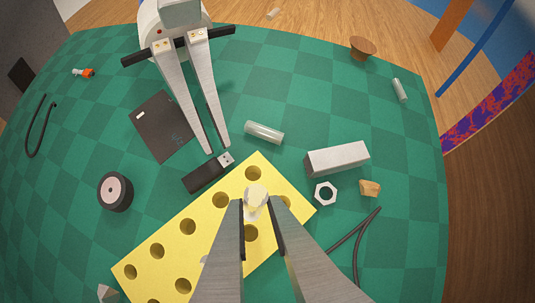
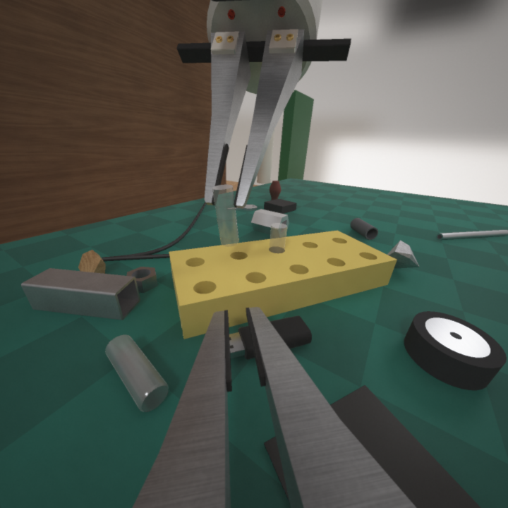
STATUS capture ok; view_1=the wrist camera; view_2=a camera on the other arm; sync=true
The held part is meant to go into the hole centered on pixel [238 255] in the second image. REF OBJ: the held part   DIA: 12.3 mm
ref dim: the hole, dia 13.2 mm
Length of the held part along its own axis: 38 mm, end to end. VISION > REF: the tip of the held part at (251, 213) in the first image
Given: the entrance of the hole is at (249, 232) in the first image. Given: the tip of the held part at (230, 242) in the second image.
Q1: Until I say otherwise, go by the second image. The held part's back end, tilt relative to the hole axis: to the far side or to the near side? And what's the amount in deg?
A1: near side, 3.1°
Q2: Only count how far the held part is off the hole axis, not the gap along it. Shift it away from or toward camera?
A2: Away
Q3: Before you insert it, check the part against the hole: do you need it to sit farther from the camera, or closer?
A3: Farther
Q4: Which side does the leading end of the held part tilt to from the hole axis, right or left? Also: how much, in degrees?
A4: right, 6.6°
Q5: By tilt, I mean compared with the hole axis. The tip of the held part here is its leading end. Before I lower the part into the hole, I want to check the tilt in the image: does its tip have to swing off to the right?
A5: No
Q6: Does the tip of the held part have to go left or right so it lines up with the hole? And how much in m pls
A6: right, 0.0063 m
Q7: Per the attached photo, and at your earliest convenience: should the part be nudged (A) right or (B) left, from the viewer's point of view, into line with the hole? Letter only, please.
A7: A
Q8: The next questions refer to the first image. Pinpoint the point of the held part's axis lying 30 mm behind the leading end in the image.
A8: (254, 199)
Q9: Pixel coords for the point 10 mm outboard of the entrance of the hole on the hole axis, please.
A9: (248, 232)
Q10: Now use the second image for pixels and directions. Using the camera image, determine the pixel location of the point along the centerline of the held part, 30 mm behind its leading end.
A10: (224, 199)
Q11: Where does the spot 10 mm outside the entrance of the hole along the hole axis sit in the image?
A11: (239, 243)
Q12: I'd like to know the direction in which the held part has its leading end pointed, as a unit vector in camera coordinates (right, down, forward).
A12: [0.07, 0.86, 0.50]
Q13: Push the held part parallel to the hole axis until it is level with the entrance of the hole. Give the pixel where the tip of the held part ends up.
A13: (230, 262)
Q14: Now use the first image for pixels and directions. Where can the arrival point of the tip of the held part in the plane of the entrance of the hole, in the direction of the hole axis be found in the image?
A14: (251, 215)
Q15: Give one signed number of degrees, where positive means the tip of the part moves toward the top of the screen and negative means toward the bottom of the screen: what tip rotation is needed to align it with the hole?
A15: 5.6
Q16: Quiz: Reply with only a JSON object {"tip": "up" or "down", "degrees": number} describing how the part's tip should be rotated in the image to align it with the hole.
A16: {"tip": "up", "degrees": 5.6}
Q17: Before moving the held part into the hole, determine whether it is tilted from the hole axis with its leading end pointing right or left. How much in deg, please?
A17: left, 4.8°
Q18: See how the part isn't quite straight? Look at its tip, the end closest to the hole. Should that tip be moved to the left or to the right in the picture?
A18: Right
